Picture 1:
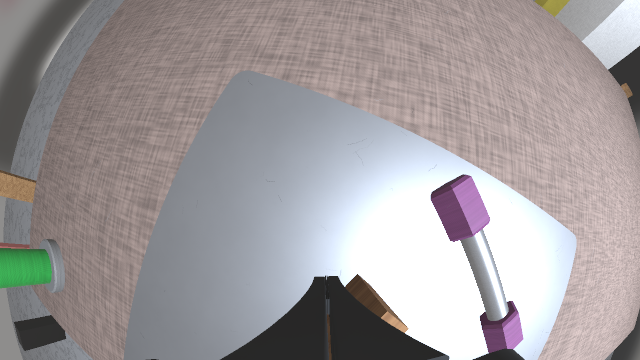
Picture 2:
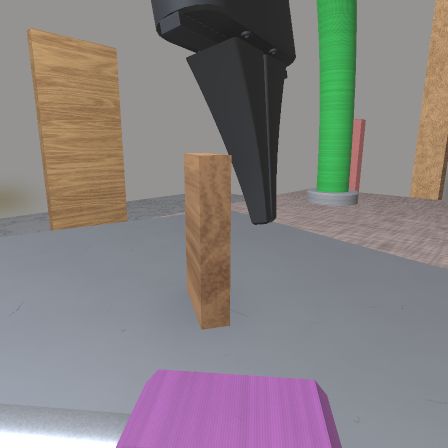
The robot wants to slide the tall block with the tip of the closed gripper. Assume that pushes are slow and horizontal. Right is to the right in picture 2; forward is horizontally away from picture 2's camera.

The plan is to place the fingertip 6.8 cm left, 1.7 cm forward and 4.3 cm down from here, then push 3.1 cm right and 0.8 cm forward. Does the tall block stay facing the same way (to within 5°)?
No.
